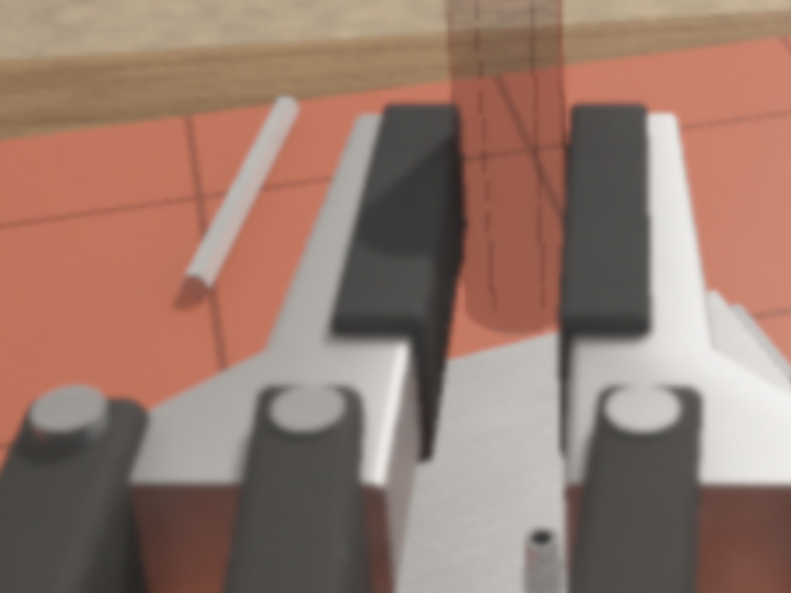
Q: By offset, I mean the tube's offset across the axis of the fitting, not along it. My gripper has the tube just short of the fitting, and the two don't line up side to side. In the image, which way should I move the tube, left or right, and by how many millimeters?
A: Right, 1.3 mm

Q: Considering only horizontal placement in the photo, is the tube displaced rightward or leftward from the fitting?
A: It's displaced leftward.

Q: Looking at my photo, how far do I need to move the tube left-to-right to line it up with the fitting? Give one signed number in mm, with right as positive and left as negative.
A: +1.3 mm

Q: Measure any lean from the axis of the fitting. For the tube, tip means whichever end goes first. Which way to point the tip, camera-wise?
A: Away from the camera.

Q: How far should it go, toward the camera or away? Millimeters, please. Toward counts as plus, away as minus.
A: +1.2 mm

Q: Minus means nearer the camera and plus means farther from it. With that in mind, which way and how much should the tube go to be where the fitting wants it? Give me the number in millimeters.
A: -1.2 mm
